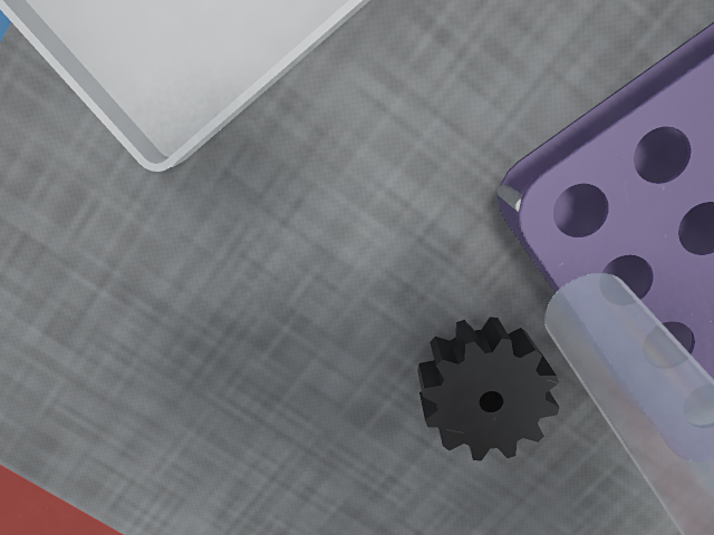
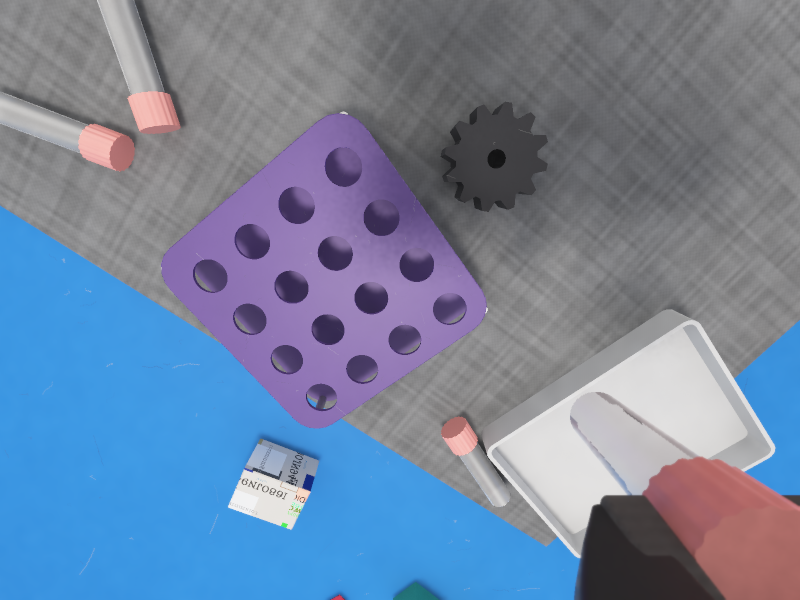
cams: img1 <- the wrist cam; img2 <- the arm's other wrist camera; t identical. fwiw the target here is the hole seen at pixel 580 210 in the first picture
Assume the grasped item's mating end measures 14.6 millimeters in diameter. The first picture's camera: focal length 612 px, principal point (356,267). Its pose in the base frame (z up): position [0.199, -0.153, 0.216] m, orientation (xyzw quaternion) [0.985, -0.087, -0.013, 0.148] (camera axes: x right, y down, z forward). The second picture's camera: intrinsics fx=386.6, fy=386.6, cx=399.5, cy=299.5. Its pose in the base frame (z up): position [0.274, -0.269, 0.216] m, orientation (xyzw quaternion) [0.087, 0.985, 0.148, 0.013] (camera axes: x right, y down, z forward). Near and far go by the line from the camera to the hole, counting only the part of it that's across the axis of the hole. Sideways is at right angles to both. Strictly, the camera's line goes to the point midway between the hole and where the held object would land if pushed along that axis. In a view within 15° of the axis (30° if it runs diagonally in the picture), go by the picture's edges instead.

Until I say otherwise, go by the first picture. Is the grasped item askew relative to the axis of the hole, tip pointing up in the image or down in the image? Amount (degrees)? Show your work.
Tip at (583,305)
30 mm back along its center line: (693,446)
If it were straight, that would be at (671,394)
The difference has a component of 60.0 px down in the image
At about 7.22 px/mm, that's 60.0 / 7.22 = 8.3 mm
Its tail end leans asin(8.3 / 30) = 16° that way, so its tip points up in the image
Final answer: 16 degrees up

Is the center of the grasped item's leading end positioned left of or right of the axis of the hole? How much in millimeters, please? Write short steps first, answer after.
Tip at (583,305), hole at (580,210)
Gap along the axis ≈ 89.3 mm
Pushed straight in, it lands at (480,202)
Its miss has a component of 100.8 px left
Scale that way ≈ 3.25 px/mm
Offset = 100.8 / 3.25 = 31.0 mm
Final answer: 31.0 mm left

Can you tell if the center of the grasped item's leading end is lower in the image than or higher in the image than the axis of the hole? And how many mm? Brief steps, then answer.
Tip at (583,305), hole at (580,210)
Gap along the axis ≈ 89.3 mm
Pushed straight in, it lands at (480,202)
Its miss has a component of 8.1 px up in the image
Scale that way ≈ 3.21 px/mm
Offset = 8.1 / 3.21 = 2.5 mm
Final answer: 2.5 mm higher

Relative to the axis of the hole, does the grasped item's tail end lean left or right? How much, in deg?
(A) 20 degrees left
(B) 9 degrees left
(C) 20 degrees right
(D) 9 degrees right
D

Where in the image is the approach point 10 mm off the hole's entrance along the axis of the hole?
(592,217)

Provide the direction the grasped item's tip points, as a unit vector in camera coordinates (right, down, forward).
[-0.16, -0.54, 0.82]

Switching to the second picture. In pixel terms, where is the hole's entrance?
(449,309)

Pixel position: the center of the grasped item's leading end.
(595,416)

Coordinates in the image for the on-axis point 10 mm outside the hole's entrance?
(452,315)

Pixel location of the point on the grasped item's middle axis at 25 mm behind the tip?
(634,451)

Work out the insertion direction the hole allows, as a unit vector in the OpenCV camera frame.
[0.00, -0.29, 0.96]

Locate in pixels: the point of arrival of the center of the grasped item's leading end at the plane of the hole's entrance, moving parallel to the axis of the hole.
(510,313)
